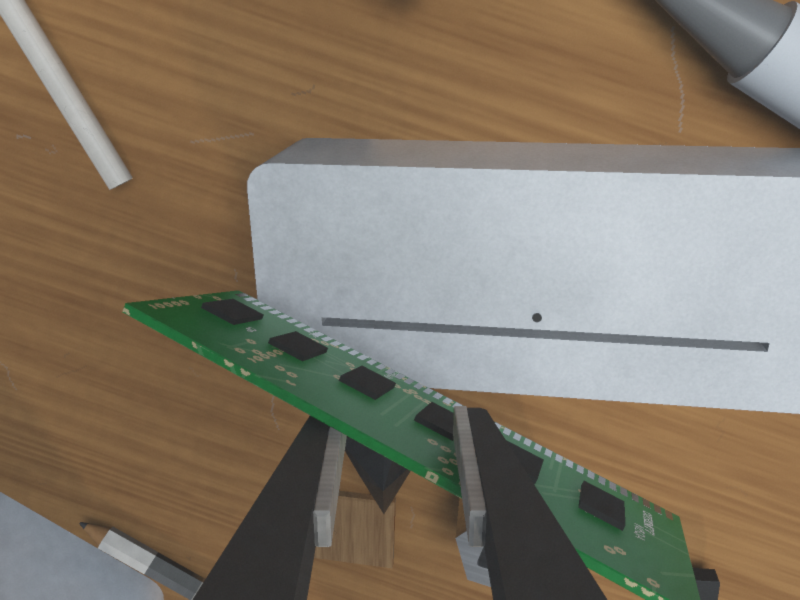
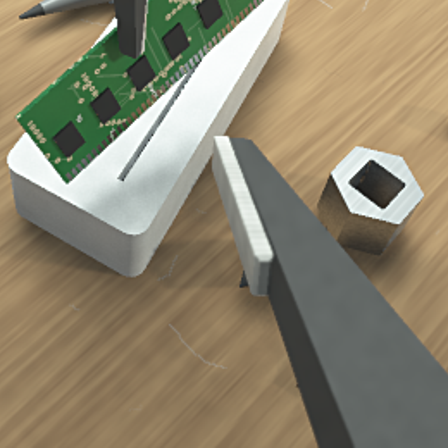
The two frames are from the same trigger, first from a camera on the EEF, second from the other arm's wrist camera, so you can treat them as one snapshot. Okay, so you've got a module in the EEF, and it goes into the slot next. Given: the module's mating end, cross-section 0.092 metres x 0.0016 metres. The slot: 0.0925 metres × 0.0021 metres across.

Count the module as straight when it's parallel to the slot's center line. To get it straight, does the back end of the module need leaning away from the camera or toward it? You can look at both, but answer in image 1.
Away from the camera

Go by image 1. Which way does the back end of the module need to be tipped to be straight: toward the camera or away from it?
The back end needs to be tipped away from the camera.

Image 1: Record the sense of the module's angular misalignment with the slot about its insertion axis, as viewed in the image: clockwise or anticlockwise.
clockwise

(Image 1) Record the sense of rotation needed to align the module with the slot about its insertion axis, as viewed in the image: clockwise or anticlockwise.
anticlockwise

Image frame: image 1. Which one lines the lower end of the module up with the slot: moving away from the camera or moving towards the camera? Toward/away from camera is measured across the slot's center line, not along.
towards

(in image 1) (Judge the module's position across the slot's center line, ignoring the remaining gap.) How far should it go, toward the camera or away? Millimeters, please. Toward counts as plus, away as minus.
+3.8 mm

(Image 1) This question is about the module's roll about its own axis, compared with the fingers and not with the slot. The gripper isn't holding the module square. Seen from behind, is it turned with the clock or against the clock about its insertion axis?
It's turned with the clock.

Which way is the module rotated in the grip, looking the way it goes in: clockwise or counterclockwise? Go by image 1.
clockwise

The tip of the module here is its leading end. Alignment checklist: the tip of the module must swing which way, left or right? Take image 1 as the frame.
left

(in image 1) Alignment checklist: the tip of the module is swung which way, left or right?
right

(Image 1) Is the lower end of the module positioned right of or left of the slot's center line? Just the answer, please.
left

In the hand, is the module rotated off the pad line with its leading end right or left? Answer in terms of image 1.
right
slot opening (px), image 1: (535, 333)
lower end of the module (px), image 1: (438, 397)
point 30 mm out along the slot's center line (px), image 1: (541, 410)
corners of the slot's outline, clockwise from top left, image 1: (329, 317), (759, 342), (757, 351), (330, 326)
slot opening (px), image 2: (188, 76)
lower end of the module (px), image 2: (178, 78)
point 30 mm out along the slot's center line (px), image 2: (196, 17)
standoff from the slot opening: 22.0 mm
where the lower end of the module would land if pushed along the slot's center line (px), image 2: (173, 120)
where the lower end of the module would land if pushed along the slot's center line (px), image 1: (448, 344)

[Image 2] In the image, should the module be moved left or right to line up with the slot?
Right
